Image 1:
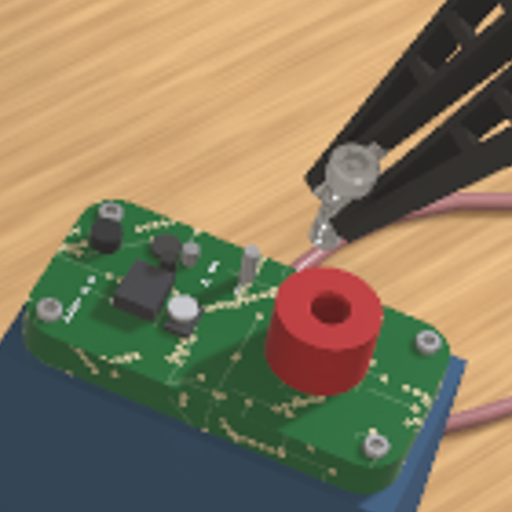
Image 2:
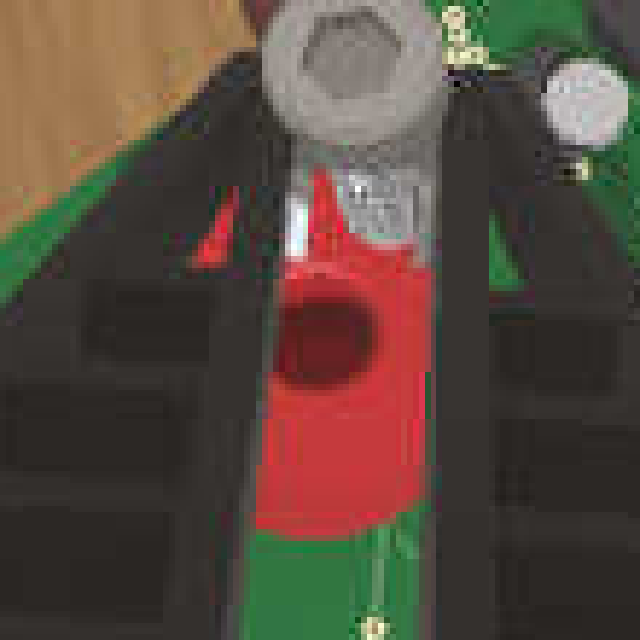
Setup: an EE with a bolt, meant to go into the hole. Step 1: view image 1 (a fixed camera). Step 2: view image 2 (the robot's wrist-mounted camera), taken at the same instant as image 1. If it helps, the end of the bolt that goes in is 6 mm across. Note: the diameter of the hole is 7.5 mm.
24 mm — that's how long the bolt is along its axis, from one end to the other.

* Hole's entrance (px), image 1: [329, 307]
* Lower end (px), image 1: [323, 238]
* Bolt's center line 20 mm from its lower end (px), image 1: [350, 176]
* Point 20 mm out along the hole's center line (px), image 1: [347, 240]
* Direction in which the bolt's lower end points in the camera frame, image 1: [-0.18, 0.55, 0.81]
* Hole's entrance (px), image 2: [317, 326]
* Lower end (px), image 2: [391, 201]
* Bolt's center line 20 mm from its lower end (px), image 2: [359, 83]
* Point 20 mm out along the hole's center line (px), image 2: [321, 224]
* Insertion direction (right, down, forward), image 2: [-0.11, 0.32, 0.94]
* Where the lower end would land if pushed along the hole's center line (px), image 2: [381, 291]
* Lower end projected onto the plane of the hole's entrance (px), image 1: [308, 296]
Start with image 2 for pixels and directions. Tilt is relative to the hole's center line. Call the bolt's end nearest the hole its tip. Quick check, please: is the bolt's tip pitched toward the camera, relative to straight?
No
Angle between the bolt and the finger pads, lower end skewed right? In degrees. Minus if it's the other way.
7
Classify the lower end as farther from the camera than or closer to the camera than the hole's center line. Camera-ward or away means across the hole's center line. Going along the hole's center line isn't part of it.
Farther
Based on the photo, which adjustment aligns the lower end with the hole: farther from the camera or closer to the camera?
Closer
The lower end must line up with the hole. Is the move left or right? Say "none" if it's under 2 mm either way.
Left
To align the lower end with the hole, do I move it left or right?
Left
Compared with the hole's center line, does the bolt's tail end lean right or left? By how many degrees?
Left, 7 deg
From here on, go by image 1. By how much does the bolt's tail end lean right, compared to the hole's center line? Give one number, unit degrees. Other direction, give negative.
6
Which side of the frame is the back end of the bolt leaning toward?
Right
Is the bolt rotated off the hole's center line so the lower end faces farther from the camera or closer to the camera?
Farther
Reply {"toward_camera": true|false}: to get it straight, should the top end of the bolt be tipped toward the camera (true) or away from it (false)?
{"toward_camera": false}
